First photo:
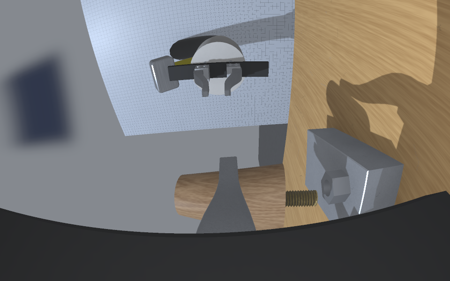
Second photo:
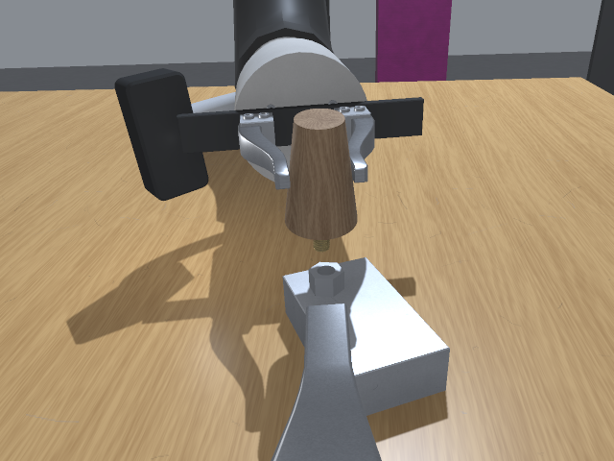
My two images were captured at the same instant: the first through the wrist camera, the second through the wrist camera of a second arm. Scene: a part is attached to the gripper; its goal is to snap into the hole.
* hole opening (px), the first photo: [327, 188]
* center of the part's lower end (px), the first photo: [315, 198]
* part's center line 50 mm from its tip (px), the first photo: [211, 196]
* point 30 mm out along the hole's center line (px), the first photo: [270, 194]
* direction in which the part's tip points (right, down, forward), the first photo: [0.99, 0.00, -0.17]
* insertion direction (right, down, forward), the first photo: [1.00, -0.07, -0.04]
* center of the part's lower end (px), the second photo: [321, 247]
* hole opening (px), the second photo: [326, 270]
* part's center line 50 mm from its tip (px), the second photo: [319, 152]
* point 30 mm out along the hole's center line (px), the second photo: [324, 212]
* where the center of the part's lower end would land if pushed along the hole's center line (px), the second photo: [322, 263]
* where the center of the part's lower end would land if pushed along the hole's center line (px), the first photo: [332, 195]

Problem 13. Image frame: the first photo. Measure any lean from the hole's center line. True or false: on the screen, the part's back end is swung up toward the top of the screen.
True

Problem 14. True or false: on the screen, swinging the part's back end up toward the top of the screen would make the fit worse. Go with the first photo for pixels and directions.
True

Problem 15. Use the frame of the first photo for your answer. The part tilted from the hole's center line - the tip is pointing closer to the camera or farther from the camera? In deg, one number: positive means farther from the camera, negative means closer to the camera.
-6

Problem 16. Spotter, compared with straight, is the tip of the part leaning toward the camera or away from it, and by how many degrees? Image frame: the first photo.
Toward the camera, 6°

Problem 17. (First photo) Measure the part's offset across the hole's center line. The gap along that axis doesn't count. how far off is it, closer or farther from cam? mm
closer, 5.5 mm

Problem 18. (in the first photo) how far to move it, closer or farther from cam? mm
farther, 5.5 mm

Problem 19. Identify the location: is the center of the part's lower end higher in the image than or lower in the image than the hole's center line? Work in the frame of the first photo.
lower

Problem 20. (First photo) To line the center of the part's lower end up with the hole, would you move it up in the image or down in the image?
up
